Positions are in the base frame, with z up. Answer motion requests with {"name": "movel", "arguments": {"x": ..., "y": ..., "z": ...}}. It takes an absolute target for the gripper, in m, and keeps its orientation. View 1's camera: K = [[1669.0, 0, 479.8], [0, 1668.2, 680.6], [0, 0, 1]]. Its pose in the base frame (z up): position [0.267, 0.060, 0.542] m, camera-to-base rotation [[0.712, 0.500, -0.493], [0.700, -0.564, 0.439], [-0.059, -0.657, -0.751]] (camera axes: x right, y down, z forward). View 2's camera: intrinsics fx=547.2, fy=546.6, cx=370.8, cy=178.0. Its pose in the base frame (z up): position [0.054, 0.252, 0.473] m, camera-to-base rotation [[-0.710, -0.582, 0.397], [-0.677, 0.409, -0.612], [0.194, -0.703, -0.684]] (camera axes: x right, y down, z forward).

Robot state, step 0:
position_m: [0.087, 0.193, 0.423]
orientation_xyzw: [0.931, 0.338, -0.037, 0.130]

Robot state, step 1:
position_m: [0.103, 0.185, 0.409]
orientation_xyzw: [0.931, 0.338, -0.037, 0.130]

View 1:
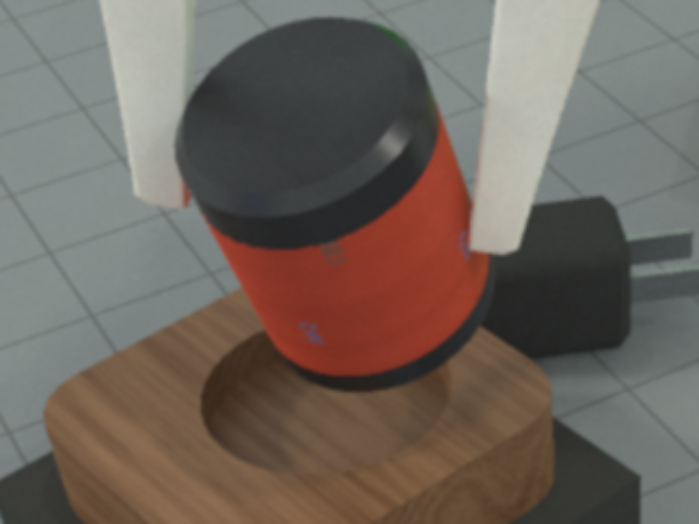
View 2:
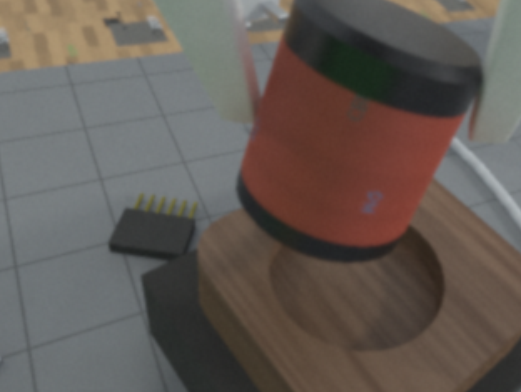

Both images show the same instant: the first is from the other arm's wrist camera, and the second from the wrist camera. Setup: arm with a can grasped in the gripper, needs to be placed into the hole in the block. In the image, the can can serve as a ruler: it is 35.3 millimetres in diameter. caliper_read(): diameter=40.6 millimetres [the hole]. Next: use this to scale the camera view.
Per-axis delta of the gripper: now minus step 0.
[0.016, -0.008, -0.014]
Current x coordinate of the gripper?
0.103
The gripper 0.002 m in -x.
{"name": "movel", "arguments": {"x": 0.101, "y": 0.185, "z": 0.409}}
